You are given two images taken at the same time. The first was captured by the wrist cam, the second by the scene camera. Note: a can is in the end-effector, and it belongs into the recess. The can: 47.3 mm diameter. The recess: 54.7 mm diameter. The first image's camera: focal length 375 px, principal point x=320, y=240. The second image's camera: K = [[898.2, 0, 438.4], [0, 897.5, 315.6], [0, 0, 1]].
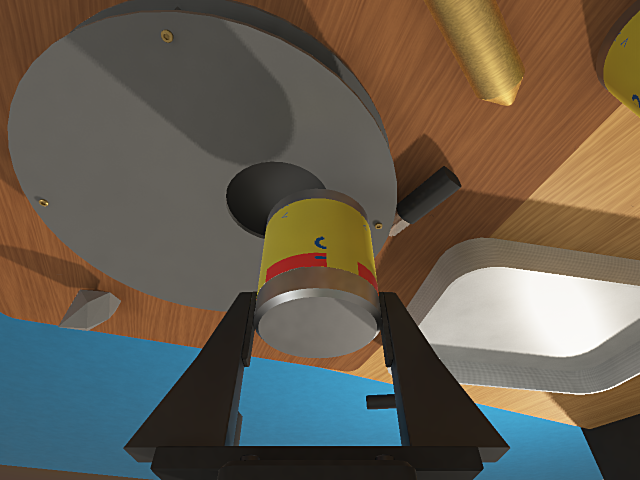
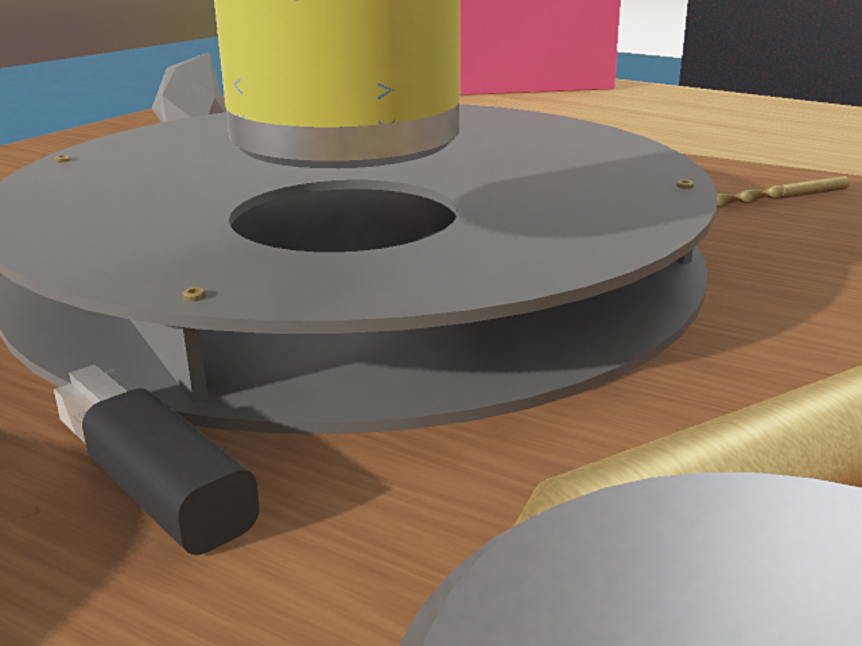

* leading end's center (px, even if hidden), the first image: x=318, y=225
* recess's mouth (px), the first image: x=278, y=205
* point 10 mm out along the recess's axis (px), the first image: x=276, y=218
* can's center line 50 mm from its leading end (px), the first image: x=317, y=318
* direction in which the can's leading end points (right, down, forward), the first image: [0.00, -0.72, 0.69]
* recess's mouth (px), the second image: x=344, y=211
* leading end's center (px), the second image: x=346, y=140
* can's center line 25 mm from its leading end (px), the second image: x=339, y=14
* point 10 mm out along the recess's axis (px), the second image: x=342, y=171
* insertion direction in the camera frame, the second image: [0.01, 0.91, 0.42]
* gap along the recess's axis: 23 mm
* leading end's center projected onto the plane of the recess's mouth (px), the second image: x=351, y=243
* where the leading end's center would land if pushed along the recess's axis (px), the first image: x=318, y=194
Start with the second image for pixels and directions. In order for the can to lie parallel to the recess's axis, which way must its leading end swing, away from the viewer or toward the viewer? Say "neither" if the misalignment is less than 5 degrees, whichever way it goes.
neither
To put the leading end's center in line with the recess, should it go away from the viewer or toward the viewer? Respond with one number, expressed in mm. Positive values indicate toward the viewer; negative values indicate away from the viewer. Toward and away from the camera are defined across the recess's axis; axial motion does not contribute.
-22
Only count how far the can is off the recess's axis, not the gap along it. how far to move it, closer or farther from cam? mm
farther, 22 mm
